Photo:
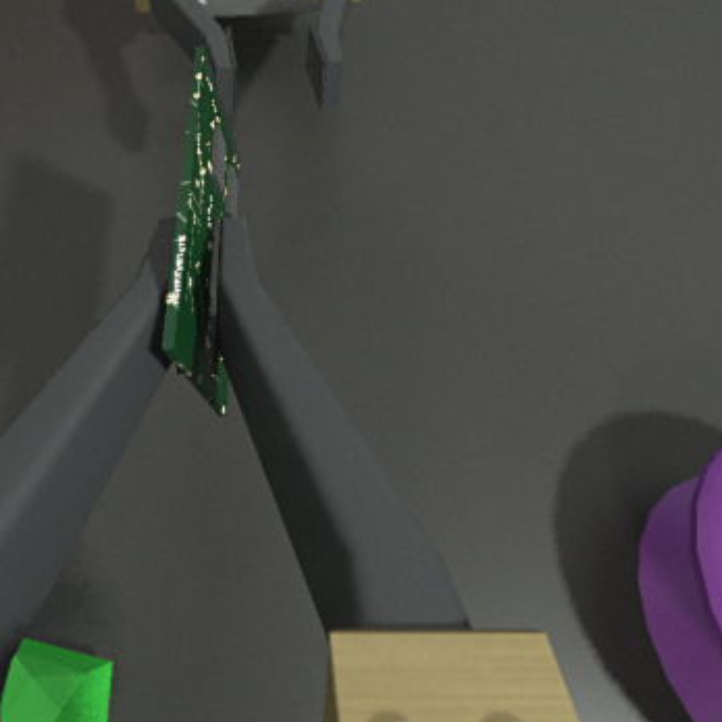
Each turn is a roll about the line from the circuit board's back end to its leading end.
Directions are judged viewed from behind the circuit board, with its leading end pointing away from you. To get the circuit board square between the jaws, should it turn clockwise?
Yes

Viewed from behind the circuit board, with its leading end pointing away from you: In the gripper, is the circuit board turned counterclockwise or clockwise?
Counterclockwise

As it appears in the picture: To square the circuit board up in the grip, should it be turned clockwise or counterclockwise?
Clockwise

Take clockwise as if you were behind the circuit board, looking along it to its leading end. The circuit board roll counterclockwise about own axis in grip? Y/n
Yes
